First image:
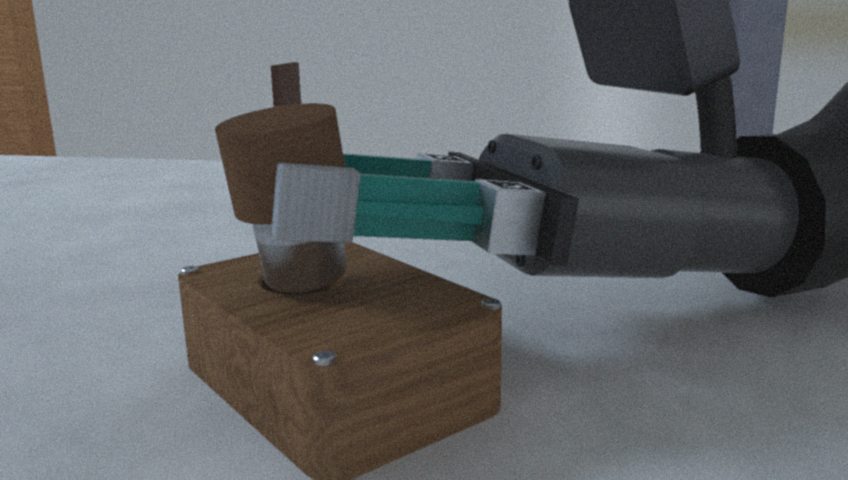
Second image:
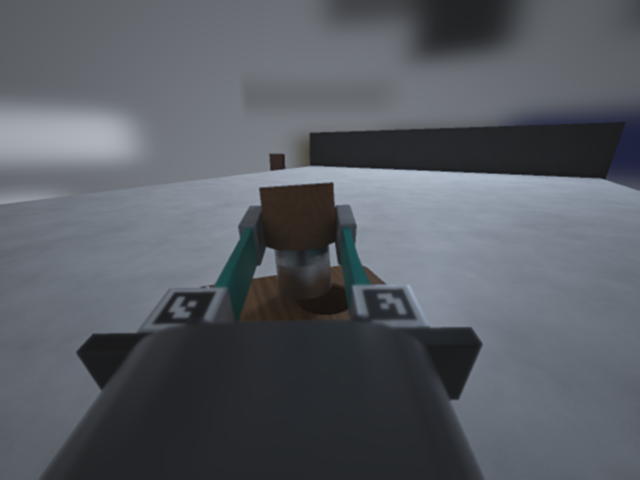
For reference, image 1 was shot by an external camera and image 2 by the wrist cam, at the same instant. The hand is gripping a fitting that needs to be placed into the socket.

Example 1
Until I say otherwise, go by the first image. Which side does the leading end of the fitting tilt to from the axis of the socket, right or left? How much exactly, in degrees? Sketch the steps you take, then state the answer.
Leading end at (306,274)
50 mm back along its center line: (278,129)
If it were straight, that would be at (297,125)
The difference has a component of 19.0 px left
At about 3.24 px/mm, that's 19.0 / 3.24 = 5.9 mm
Its top leans asin(5.9 / 50) = 7° that way, so its leading end points right
Final answer: Right, 7°
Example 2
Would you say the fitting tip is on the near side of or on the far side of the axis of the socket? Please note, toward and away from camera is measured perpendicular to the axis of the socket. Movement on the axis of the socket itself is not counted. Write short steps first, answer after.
The first image: leading end at (306,274), socket at (303,278)
The second image: leading end at (305,288), socket at (325,297)
Let g be the gap along the axis, d the offset away from the first image's camera, and s the offset to the right in the first image
s ≈ 1.3 mm
In the first image it looks 1.2 mm out along the axis: 0.95 g + 0.33 d = 1.2
In the second image it looks -10.5 mm across the axis (right is positive): 0.99 d - 0.15 s = -10.5
Solving: g = 4.9 mm, d = -10.4 mm
Final answer: Near side
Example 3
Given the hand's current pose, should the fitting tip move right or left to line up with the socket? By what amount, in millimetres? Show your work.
Leading end at (306,274), socket at (303,278)
Gap along the axis ≈ 4.9 mm
Pushed straight in, it lands at (307,288)
Its miss has a component of 3.8 px right
Scale that way ≈ 2.94 px/mm
Offset = 3.8 / 2.94 = 1.3 mm
Final answer: Left, 1.3 mm
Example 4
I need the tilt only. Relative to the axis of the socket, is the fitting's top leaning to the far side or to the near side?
Near side
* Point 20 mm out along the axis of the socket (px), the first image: (299,223)
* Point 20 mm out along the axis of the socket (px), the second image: (325,262)
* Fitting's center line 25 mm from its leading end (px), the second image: (301,242)
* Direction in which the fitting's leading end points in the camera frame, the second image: [0.07, 0.97, 0.21]
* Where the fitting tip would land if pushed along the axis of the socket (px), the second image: (305,296)
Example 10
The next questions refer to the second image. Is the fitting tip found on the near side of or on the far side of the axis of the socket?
Far side
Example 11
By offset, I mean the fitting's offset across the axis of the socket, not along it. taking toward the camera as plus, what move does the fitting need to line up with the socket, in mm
+0.7 mm
